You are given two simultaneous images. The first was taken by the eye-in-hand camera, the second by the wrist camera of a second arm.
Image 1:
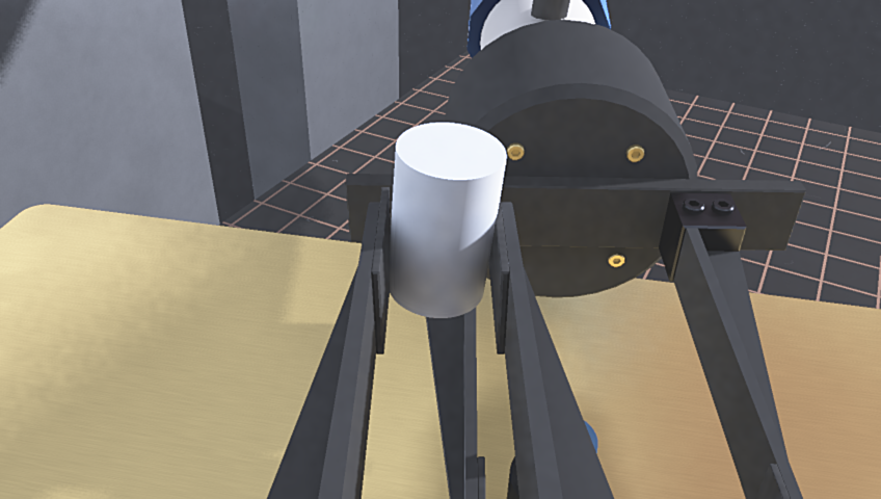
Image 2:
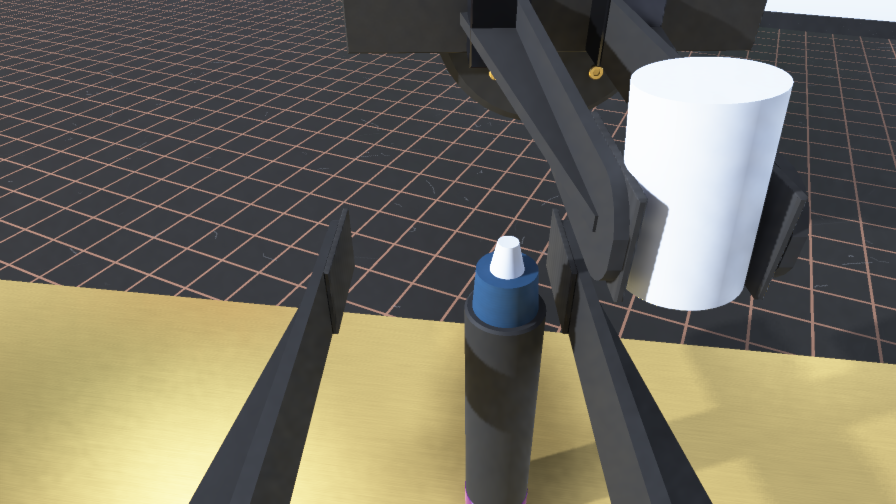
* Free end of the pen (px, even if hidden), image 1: [566, 412]
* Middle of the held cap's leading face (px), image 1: [435, 286]
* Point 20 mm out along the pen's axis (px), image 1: [580, 330]
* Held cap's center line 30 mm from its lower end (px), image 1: [450, 159]
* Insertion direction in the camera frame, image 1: [-0.02, 0.82, 0.57]
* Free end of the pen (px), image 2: [508, 241]
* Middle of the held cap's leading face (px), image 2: [677, 273]
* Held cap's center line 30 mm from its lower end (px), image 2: [706, 93]
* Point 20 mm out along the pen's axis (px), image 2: [512, 154]
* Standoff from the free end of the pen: 10.1 mm
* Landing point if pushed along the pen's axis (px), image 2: [664, 318]
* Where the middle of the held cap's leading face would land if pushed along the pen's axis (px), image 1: [434, 323]
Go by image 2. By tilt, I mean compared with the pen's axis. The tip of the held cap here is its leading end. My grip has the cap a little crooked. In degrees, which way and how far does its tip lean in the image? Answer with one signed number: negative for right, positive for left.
-5°
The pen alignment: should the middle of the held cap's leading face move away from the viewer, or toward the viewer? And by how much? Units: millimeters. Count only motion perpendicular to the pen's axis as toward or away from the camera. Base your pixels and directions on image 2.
Away, 16.4 mm
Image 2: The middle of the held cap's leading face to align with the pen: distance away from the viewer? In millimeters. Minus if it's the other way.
16.4
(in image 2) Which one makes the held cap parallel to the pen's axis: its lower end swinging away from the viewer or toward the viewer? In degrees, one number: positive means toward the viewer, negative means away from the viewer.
-1
